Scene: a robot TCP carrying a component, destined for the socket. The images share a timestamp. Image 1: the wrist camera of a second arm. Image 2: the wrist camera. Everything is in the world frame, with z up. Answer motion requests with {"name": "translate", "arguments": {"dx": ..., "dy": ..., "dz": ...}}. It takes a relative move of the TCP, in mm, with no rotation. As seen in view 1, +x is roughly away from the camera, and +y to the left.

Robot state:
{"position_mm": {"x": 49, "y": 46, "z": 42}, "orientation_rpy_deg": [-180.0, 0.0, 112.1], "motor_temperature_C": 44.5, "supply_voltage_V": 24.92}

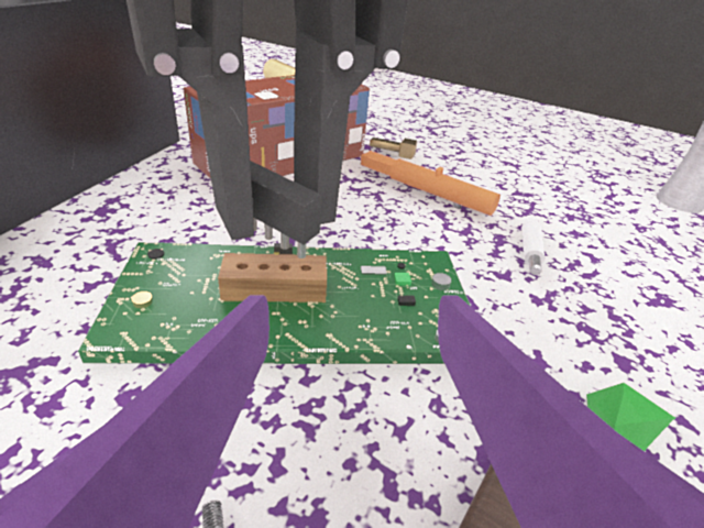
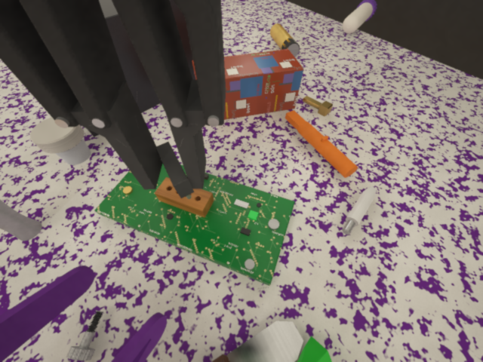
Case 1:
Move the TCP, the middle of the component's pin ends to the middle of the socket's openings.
{"name": "translate", "arguments": {"dx": -2, "dy": 1, "dz": -10}}
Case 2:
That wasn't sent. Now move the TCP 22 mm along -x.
{"name": "translate", "arguments": {"dx": -22, "dy": 0, "dz": 0}}
